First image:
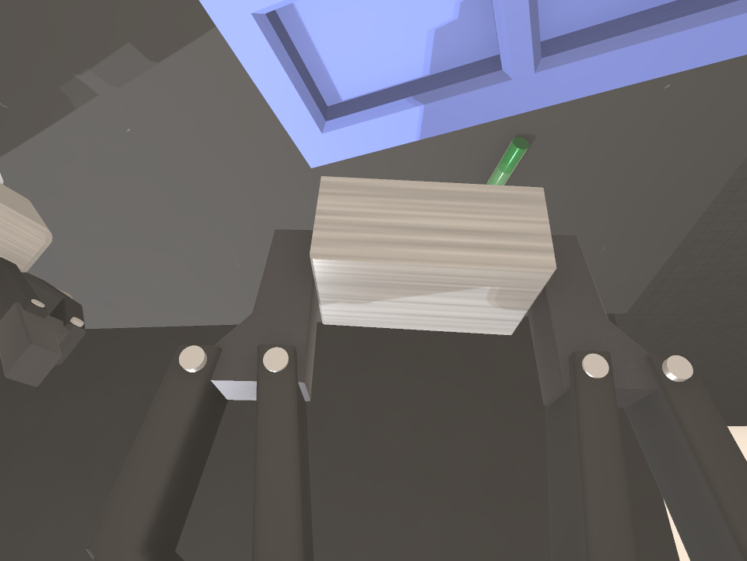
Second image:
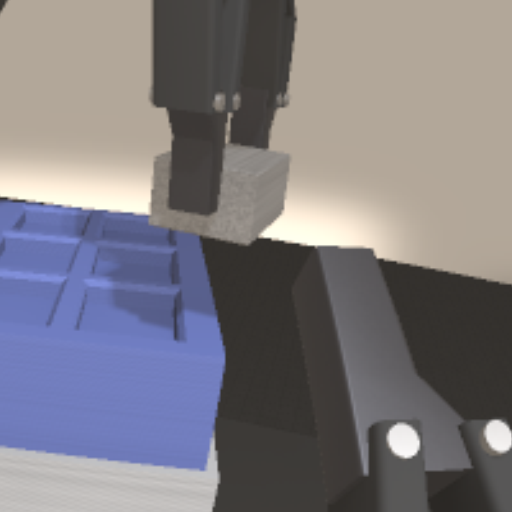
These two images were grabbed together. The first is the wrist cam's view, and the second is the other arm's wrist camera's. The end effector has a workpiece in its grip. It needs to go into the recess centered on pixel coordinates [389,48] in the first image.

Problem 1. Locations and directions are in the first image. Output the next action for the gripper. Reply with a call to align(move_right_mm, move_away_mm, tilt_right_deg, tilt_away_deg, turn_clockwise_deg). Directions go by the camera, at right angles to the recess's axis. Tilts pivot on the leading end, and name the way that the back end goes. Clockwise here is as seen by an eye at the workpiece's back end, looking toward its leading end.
align(-7.3, -24.7, 2, 0, -21)
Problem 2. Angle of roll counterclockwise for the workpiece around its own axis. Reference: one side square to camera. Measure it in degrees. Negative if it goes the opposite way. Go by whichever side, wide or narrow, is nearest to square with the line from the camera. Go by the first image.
-6
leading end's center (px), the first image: (423, 224)
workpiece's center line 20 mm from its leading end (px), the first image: (423, 297)
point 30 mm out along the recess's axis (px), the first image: (388, 140)
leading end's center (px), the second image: (220, 219)
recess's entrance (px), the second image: (129, 307)
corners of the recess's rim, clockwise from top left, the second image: (87, 280), (175, 289), (179, 338), (74, 327)
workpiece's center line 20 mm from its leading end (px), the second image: (227, 157)
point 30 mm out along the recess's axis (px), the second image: (138, 217)
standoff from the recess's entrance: 32.0 mm
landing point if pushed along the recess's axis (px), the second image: (207, 315)
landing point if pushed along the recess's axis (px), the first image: (420, 130)
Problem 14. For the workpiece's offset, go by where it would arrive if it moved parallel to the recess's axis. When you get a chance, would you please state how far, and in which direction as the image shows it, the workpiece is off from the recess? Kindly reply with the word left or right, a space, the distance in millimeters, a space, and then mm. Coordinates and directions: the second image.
right 25.7 mm
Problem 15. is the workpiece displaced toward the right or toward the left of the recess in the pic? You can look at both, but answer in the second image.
toward the right
